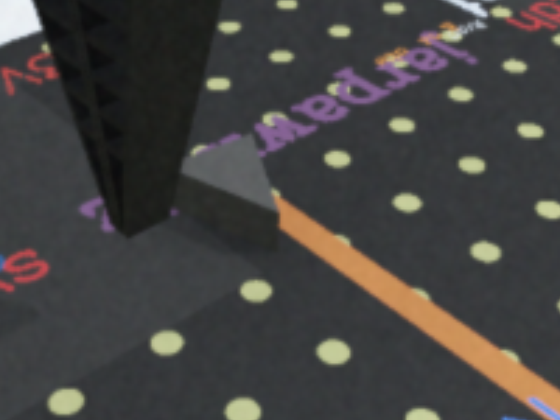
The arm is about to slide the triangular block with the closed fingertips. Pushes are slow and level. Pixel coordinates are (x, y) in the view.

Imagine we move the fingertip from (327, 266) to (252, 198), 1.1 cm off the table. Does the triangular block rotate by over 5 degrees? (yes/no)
no
